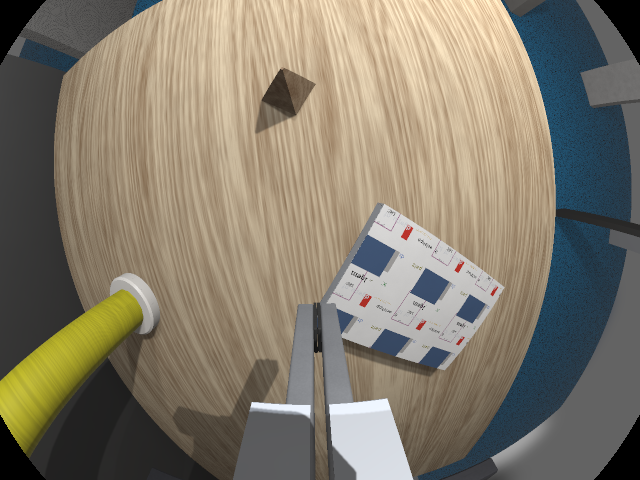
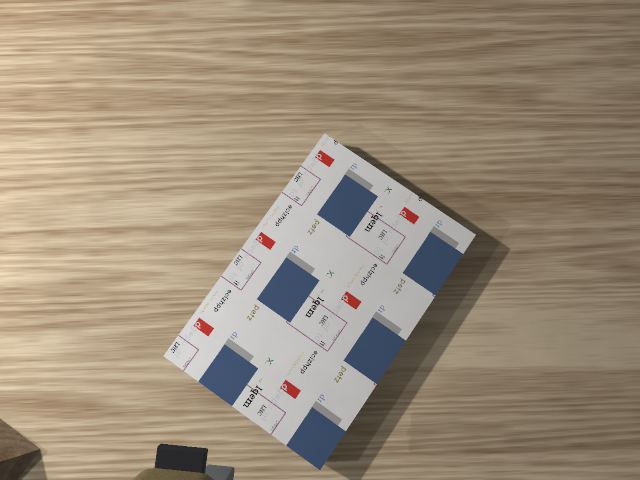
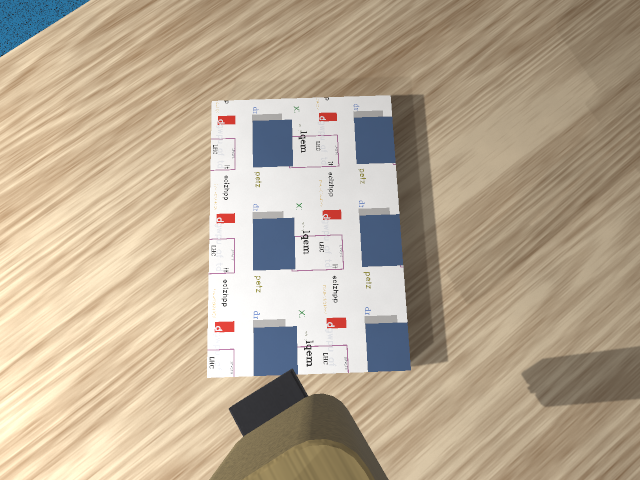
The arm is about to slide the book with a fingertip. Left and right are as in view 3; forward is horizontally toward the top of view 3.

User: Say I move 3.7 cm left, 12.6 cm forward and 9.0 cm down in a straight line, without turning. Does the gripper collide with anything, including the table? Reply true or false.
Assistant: true
